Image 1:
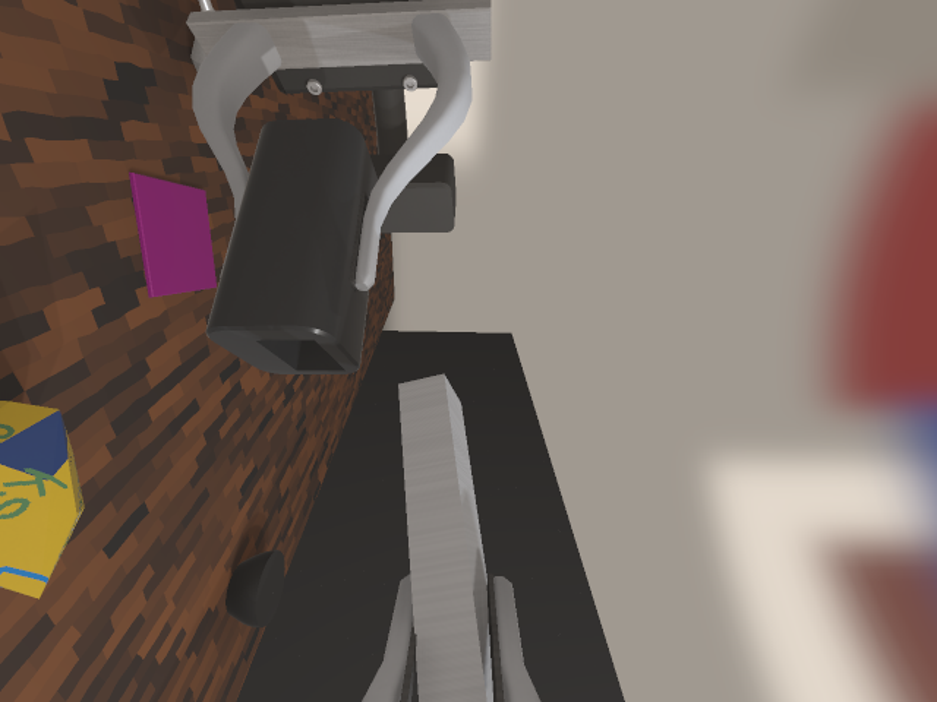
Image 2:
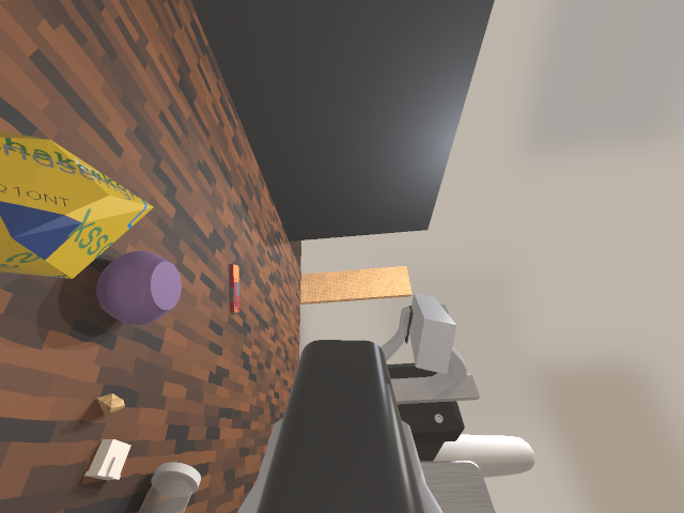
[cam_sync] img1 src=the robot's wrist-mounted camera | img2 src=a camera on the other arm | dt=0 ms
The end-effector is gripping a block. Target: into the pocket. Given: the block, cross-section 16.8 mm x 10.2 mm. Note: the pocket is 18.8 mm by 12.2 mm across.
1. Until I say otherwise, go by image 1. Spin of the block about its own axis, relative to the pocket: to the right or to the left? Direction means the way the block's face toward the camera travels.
Left

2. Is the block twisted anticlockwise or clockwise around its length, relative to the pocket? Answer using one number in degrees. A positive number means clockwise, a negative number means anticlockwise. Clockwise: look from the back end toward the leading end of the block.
-8

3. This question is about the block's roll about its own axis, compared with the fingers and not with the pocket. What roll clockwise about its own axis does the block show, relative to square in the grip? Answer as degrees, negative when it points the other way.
-13

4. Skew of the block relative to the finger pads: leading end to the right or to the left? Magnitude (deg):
Left, 10°

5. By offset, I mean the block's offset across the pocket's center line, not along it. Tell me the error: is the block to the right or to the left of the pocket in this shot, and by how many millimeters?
To the right, 28.8 millimeters

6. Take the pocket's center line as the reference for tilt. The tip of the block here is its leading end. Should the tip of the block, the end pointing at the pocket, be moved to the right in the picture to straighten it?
Yes

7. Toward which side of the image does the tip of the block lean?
Left

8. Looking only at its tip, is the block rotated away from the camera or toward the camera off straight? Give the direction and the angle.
Away from the camera, 11°
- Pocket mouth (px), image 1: [304, 356]
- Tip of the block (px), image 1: [431, 393]
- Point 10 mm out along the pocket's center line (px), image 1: [296, 400]
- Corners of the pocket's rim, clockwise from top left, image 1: [255, 340], [314, 340], [345, 370], [296, 370]
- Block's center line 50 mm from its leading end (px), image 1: [461, 660]
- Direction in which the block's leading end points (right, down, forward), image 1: [-0.14, -0.85, 0.51]
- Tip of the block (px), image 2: [435, 346]
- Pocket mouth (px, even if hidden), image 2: [351, 378]
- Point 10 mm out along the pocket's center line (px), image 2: [351, 361]
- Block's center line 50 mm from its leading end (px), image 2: [422, 313]
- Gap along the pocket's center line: 6.3 mm
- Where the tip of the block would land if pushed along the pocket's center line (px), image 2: [442, 356]
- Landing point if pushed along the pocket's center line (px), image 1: [433, 368]

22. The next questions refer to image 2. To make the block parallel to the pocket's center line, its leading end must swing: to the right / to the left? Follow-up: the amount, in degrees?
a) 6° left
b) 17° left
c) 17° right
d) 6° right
d
